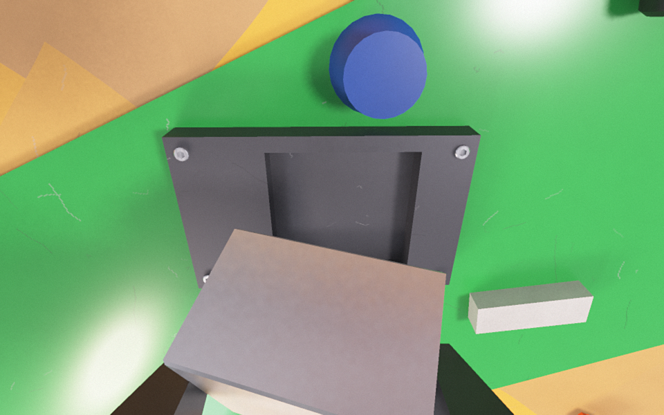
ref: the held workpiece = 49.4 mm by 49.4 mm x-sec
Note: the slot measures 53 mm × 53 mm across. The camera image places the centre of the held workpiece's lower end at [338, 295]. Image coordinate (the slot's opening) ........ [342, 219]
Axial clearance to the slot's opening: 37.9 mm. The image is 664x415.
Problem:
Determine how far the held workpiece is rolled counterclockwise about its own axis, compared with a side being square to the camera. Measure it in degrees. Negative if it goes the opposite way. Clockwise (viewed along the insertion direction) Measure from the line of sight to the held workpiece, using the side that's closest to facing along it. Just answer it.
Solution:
+9

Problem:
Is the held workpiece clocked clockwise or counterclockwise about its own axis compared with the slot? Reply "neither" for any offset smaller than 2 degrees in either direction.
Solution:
neither

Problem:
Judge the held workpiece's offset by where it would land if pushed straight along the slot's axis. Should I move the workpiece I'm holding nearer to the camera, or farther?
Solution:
I should move it nearer.

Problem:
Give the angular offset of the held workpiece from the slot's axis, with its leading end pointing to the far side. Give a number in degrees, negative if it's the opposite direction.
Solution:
-21

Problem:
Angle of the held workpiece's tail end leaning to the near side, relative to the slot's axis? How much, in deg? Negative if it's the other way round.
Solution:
-21

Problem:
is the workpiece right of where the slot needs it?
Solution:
no

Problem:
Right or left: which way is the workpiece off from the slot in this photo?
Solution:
It's off to the left.

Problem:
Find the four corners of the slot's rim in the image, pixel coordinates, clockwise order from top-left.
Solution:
[264, 153], [422, 151], [405, 274], [276, 276]

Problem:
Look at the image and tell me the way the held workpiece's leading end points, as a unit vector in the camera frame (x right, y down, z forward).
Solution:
[0.27, -0.76, 0.60]

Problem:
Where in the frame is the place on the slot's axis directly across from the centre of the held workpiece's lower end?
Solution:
[348, 290]

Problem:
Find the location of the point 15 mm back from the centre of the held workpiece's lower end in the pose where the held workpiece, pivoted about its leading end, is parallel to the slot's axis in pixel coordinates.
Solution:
[340, 338]

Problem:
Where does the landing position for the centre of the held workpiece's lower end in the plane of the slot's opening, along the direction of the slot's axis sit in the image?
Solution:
[334, 223]
